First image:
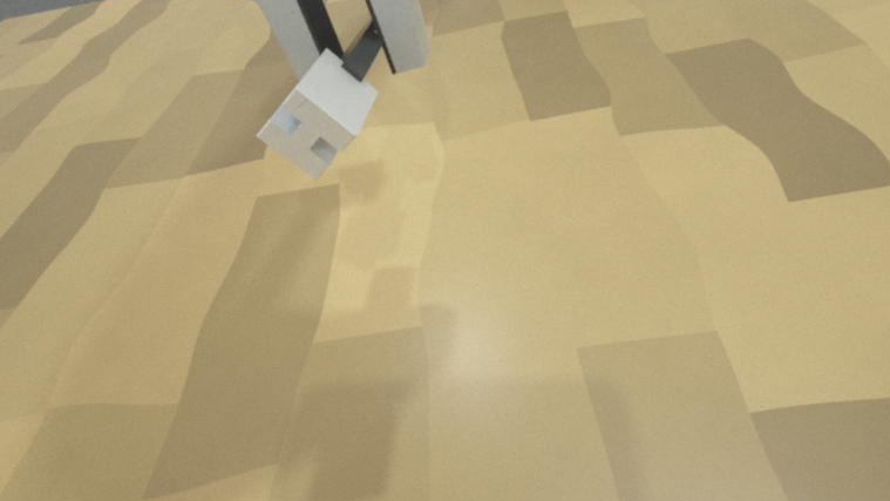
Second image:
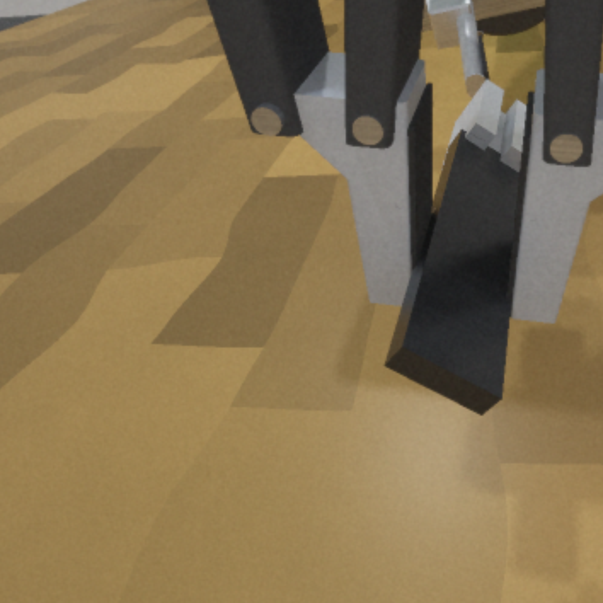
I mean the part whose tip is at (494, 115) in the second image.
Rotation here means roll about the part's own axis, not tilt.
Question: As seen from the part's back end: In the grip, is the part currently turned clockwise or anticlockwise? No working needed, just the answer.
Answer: clockwise
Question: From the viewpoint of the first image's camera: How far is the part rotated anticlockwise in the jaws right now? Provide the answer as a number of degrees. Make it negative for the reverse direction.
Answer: 31
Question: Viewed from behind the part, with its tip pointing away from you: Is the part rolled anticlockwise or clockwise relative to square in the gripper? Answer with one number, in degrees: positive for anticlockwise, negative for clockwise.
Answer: -31
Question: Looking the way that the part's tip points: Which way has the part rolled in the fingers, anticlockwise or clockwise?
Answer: clockwise
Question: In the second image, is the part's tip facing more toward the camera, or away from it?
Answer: away
